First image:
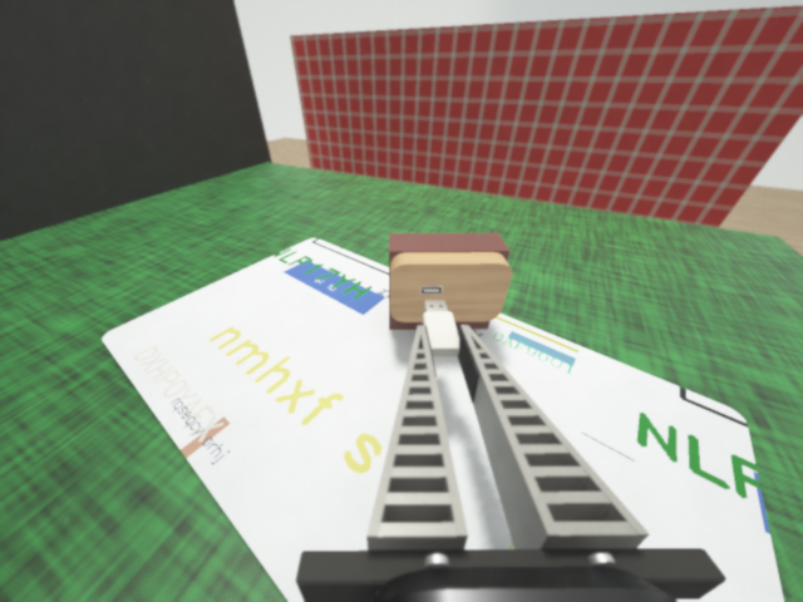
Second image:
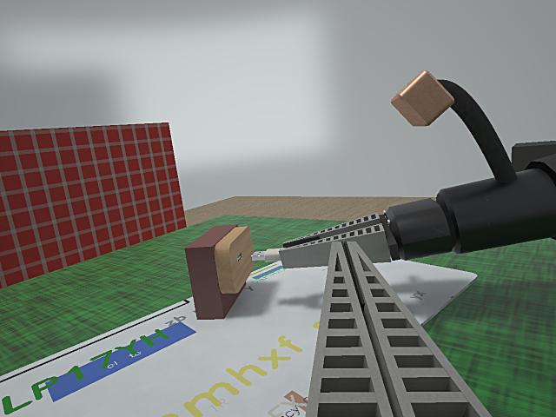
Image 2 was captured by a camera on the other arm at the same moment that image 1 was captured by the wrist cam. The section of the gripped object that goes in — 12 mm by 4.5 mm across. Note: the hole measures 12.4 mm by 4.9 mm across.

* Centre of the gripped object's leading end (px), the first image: (434, 303)
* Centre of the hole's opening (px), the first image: (431, 290)
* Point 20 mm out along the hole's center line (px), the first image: (435, 310)
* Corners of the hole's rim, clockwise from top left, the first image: (422, 286), (442, 286), (441, 293), (421, 293)
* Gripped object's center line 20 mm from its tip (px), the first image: (439, 326)
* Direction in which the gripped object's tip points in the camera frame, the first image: [-0.01, -0.61, 0.79]
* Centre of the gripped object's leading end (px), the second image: (253, 256)
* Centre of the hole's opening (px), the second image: (239, 257)
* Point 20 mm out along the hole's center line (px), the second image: (260, 255)
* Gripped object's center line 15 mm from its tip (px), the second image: (269, 255)
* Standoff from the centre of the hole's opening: 13 mm
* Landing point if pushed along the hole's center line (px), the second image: (239, 256)
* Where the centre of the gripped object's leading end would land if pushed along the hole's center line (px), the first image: (431, 289)
